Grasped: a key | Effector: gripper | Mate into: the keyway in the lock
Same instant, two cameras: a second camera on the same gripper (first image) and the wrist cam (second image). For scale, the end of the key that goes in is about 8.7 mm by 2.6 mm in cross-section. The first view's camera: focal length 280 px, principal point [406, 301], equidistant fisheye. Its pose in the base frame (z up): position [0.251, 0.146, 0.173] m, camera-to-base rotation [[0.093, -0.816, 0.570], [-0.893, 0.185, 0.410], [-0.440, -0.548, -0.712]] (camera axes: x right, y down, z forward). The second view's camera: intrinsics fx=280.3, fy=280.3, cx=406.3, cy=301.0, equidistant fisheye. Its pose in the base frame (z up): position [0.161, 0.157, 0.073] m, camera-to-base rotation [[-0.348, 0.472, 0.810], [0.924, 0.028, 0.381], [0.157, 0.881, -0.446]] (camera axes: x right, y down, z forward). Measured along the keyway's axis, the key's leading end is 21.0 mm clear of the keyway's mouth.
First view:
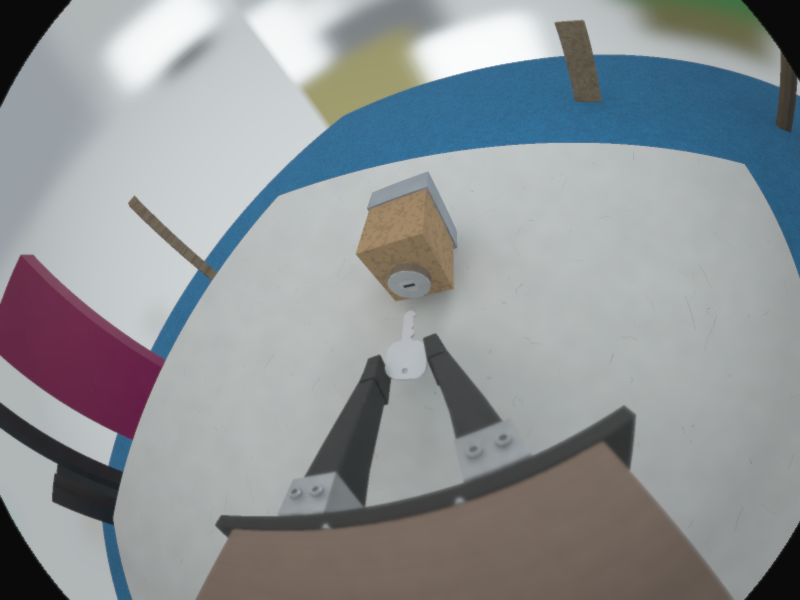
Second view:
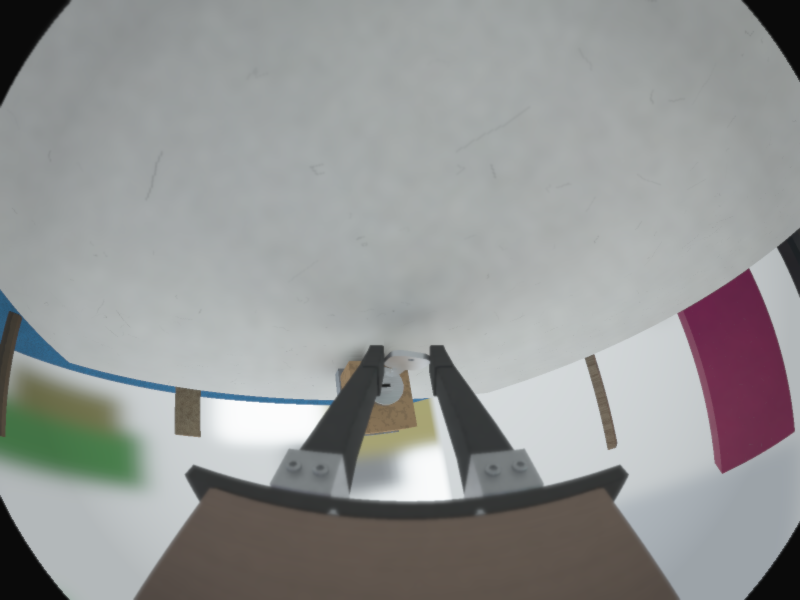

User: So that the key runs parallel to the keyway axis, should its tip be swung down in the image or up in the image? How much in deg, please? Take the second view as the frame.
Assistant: 0°

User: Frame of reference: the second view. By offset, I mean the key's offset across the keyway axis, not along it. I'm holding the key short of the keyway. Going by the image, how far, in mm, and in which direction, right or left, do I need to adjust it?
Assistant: 2.3 mm, right

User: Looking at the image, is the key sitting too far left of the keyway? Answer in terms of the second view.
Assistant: Yes

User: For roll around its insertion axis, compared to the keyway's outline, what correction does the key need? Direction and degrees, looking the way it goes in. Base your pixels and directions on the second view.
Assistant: Counterclockwise 12°

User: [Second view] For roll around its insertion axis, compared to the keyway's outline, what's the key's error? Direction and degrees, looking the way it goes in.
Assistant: Clockwise 12°

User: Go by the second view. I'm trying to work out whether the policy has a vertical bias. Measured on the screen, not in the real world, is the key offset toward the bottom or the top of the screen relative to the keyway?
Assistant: Top

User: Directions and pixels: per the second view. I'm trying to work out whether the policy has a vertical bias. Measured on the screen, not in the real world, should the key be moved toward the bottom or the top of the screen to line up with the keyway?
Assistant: Bottom
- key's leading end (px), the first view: [410, 311]
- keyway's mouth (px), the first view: [409, 285]
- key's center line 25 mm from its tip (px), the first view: [408, 343]
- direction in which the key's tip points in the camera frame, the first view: [0.08, -0.81, 0.58]
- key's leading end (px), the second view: [390, 374]
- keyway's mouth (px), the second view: [385, 385]
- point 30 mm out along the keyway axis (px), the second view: [396, 376]
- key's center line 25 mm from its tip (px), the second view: [400, 366]
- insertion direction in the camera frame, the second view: [-0.35, 0.47, 0.81]
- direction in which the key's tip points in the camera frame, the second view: [-0.34, 0.47, 0.82]
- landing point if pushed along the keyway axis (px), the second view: [382, 381]
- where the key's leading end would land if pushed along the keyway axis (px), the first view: [413, 288]
